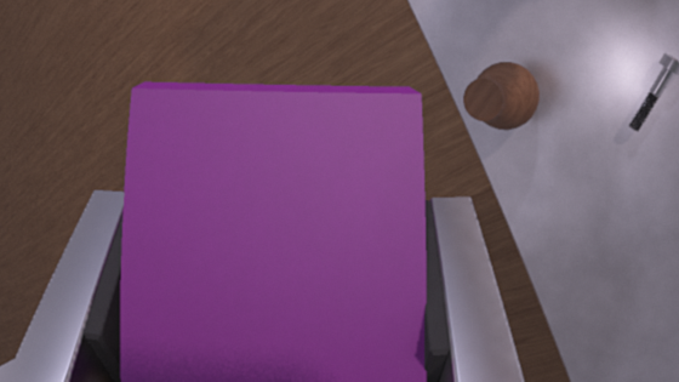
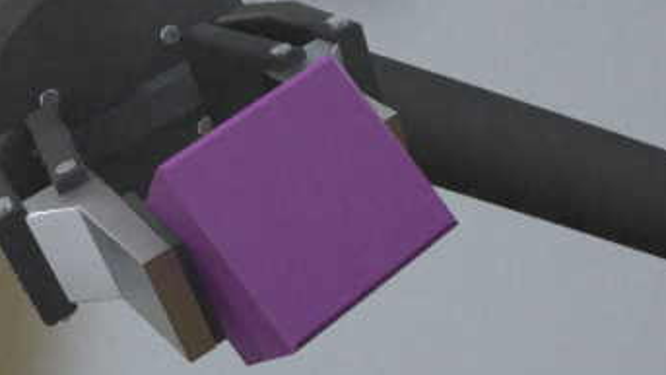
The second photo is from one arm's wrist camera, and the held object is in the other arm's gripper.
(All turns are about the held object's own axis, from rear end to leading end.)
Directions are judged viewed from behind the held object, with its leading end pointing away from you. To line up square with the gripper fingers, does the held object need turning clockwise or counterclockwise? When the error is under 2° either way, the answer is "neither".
counterclockwise

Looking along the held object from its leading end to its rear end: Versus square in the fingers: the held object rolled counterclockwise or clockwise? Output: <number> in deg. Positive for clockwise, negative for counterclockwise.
-4

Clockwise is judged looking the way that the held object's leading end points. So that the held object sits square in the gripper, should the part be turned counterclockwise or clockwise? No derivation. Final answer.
counterclockwise

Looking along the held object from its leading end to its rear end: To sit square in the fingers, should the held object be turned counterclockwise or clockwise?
clockwise
